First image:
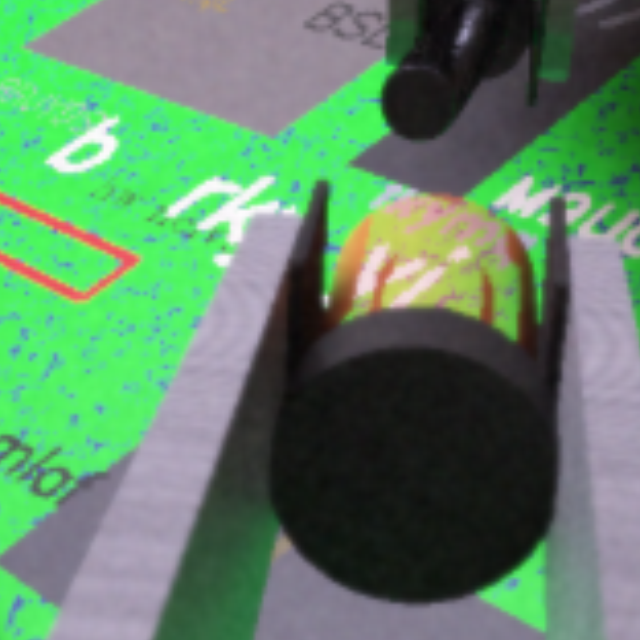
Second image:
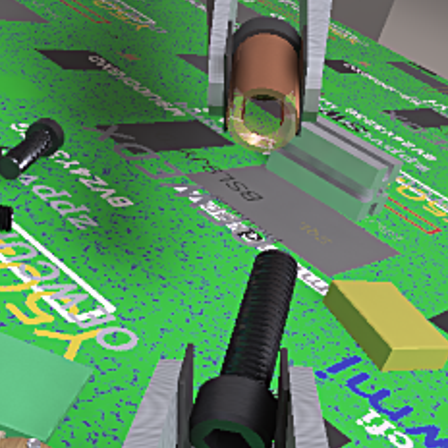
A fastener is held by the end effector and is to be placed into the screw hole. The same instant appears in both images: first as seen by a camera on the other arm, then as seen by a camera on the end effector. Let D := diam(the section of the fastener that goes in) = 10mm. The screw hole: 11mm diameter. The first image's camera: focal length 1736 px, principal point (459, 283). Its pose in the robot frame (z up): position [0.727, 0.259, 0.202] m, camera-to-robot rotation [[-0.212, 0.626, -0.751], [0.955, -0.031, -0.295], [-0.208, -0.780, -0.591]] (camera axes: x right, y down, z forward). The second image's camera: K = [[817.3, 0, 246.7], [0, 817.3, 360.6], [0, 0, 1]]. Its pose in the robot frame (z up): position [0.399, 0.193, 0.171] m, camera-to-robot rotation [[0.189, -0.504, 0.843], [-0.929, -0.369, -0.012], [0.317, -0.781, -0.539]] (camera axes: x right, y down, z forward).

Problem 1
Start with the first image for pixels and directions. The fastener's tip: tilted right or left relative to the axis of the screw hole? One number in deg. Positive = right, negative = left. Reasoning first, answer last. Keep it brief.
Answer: Tip at (417, 104)
30 mm back along its center line: (464, 42)
If it were straight, that would be at (429, 38)
The difference has a component of 35.5 px right
At about 7.3 px/mm, that's 35.5 / 7.3 = 4.9 mm
Its tail end leans asin(4.9 / 30) = 9° that way, so its tip points left
=> -9
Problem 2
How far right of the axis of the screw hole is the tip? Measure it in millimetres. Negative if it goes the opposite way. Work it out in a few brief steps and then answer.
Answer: Tip at (417, 104), screw hole at (434, 289)
Gap along the axis ≈ 55.2 mm
Pushed straight in, it lands at (384, 284)
Its miss has a component of 50.2 px left
Scale that way ≈ 10.86 px/mm
Offset = 50.2 / 10.86 = 4.6 mm
=> -4.6
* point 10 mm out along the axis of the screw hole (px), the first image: (439, 248)
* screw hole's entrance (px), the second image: (262, 121)
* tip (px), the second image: (276, 265)
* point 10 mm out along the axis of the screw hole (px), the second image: (261, 143)
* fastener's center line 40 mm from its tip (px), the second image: (236, 410)
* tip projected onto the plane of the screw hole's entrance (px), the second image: (280, 121)
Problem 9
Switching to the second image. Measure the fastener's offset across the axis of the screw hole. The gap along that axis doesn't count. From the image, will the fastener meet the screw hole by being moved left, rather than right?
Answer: Yes
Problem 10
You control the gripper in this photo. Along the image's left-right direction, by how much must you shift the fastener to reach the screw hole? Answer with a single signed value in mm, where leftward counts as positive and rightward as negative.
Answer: +4.6 mm
